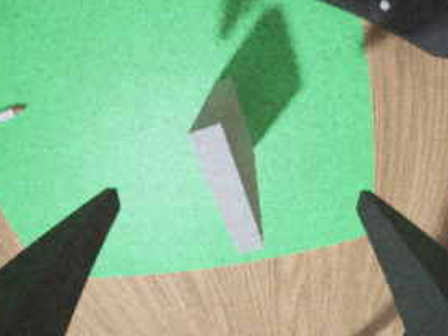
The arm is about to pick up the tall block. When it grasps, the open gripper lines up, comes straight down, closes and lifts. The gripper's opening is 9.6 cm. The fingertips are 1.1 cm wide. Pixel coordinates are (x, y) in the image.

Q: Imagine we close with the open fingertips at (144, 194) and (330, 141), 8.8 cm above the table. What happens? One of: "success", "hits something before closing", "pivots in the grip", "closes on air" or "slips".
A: success
